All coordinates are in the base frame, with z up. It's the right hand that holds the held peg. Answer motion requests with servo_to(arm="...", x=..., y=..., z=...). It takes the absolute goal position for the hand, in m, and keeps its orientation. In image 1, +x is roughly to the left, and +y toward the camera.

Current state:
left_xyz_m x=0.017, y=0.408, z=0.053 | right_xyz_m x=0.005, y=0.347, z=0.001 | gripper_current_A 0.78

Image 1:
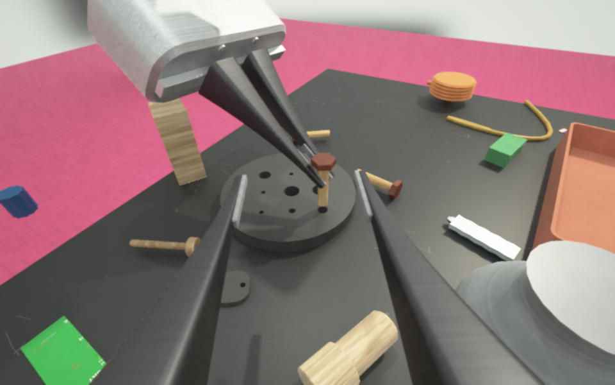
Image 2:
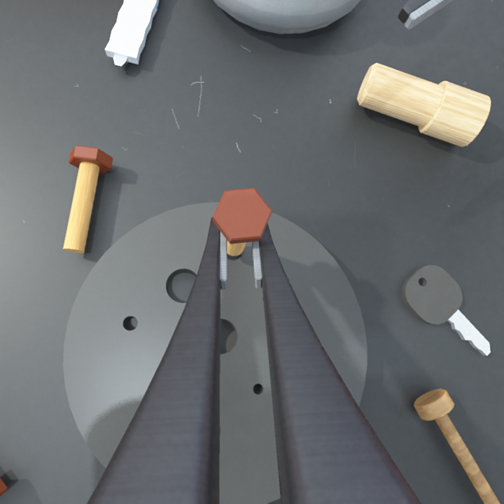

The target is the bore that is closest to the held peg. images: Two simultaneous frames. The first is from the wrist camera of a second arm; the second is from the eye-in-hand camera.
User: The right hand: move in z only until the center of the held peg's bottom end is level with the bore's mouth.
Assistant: servo_to(arm="right", x=0.005, y=0.347, z=-0.006)
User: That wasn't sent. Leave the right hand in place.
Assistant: servo_to(arm="right", x=0.005, y=0.347, z=0.001)
